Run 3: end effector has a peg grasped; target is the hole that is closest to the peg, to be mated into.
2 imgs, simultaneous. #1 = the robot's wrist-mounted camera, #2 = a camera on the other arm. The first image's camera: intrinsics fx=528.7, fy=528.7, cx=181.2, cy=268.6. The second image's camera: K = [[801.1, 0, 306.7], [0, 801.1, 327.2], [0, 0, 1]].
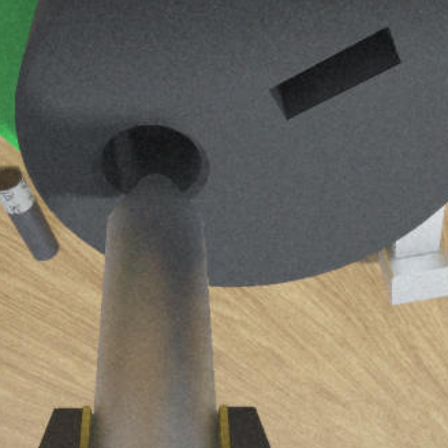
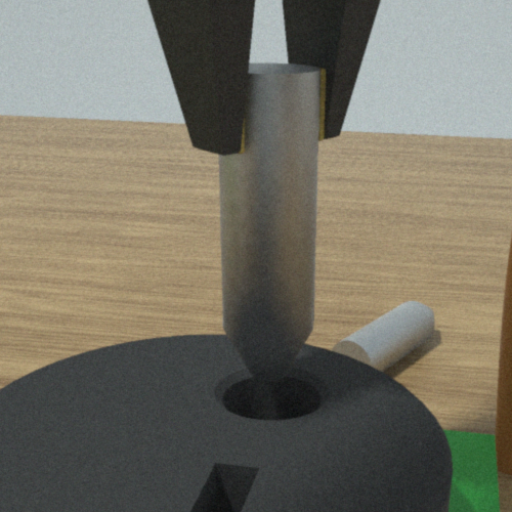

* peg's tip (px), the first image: (156, 186)
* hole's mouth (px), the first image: (151, 170)
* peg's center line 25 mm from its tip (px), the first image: (155, 267)
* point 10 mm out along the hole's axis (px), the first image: (150, 199)
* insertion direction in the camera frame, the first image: [-0.02, -0.81, 0.58]
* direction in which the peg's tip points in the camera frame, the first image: [-0.03, -0.81, 0.58]
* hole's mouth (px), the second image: (272, 391)
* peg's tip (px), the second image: (268, 374)
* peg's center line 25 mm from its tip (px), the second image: (268, 282)
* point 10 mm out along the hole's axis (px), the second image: (272, 356)
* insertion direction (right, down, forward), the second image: [-0.02, 0.92, 0.40]
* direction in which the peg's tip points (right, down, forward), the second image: [-0.02, 0.92, 0.40]
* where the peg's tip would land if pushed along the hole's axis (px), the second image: (268, 392)
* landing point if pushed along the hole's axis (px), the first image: (156, 170)
